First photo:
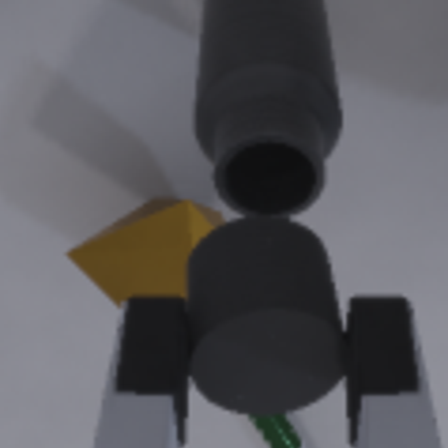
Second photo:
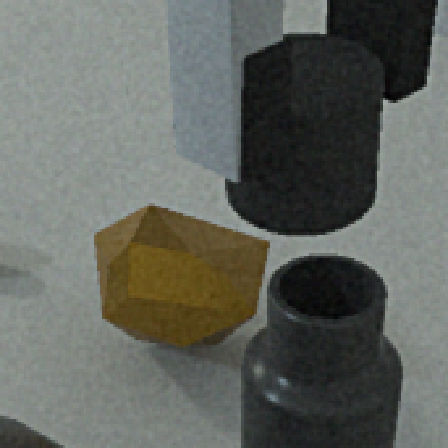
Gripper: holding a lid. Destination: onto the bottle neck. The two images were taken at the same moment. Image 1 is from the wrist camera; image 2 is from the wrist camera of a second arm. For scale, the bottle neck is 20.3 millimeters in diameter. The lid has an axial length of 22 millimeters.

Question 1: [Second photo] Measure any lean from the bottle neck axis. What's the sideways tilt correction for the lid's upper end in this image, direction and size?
Right, 2°

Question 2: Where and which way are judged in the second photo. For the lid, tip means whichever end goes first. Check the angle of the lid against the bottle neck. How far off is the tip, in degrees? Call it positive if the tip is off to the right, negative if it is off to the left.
+2°

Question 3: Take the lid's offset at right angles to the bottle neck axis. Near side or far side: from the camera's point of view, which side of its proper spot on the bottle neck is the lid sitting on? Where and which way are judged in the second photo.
Far side

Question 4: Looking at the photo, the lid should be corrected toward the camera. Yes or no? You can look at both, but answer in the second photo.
Yes

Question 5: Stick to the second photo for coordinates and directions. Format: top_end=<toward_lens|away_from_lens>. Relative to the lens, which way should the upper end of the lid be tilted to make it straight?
top_end=away_from_lens

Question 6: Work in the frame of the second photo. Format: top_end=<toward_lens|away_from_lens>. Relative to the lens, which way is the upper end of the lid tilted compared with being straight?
top_end=toward_lens
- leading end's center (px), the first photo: (257, 270)
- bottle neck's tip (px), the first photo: (269, 179)
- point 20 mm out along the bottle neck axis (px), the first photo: (272, 255)
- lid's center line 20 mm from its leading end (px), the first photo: (268, 355)
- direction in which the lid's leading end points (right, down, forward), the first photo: [-0.09, -0.72, 0.68]
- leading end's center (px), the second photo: (300, 190)
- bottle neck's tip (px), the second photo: (327, 287)
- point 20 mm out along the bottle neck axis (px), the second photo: (334, 186)
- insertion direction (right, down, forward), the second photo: [0.00, 0.80, 0.60]
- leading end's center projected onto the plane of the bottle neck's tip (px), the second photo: (297, 260)
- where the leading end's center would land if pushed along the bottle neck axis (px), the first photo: (256, 216)
